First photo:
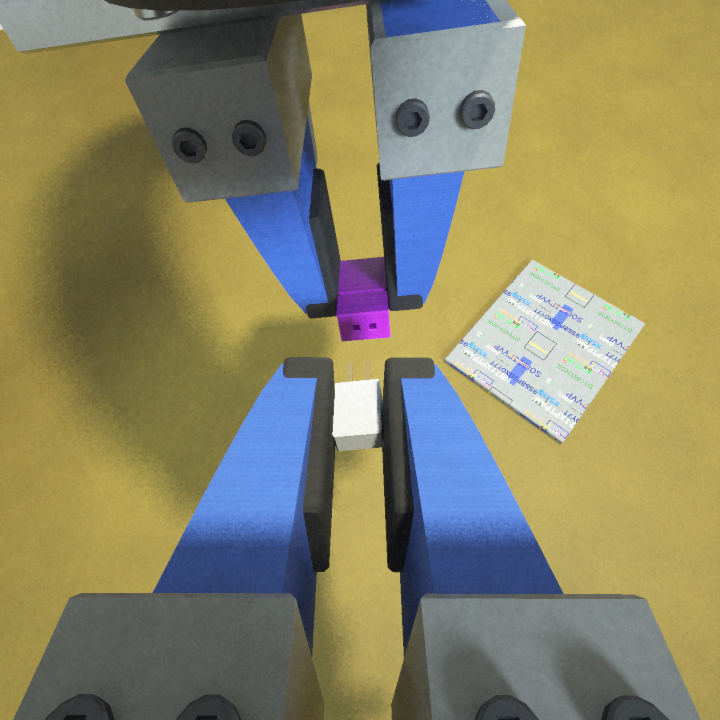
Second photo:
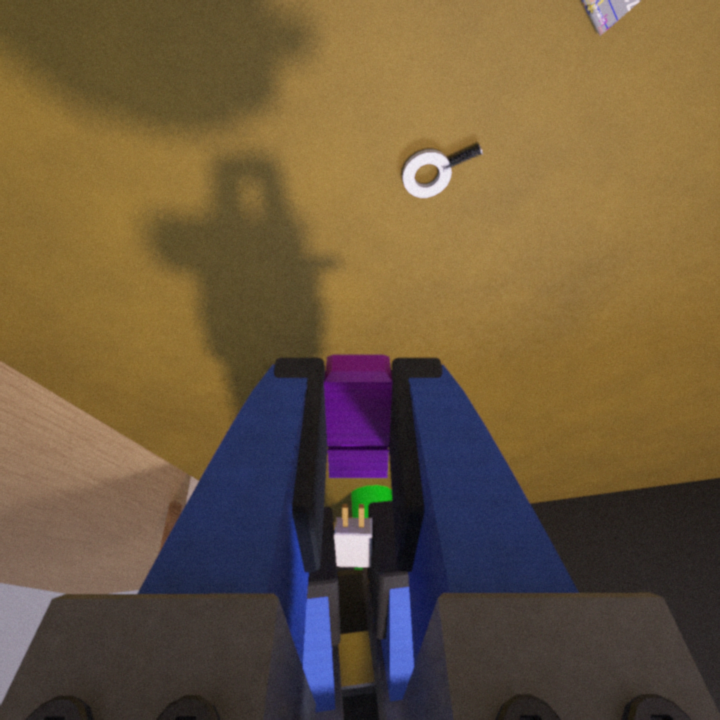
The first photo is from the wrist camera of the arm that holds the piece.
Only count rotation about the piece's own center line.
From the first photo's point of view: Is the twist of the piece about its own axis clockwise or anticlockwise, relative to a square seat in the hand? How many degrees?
8 degrees anticlockwise

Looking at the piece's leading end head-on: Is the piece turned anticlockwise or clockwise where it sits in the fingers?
clockwise

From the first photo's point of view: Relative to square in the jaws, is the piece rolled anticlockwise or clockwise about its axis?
anticlockwise
